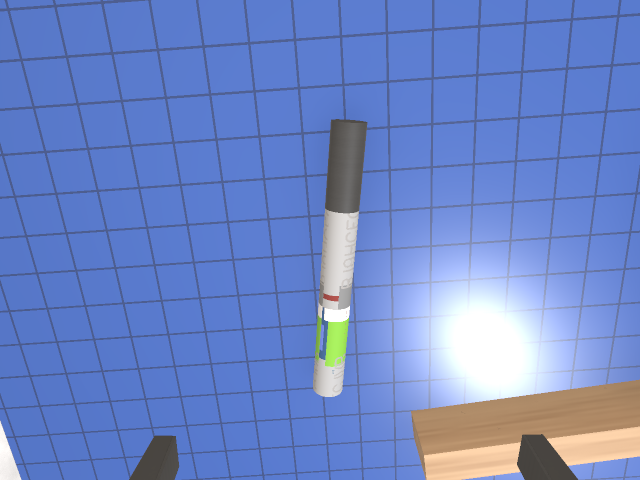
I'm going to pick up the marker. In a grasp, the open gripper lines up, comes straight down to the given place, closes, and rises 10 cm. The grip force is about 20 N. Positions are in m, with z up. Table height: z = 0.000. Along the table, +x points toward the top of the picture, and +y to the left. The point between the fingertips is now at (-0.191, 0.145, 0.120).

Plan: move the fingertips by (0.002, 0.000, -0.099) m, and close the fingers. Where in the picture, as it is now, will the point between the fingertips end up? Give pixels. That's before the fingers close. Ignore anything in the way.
(334, 286)

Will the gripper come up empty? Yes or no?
Yes

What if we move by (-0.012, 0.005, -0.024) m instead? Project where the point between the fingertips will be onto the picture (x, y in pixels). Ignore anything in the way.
(327, 425)

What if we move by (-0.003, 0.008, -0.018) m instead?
(319, 414)

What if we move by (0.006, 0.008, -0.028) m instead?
(317, 371)

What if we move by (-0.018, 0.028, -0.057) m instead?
(267, 379)

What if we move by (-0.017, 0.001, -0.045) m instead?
(337, 395)
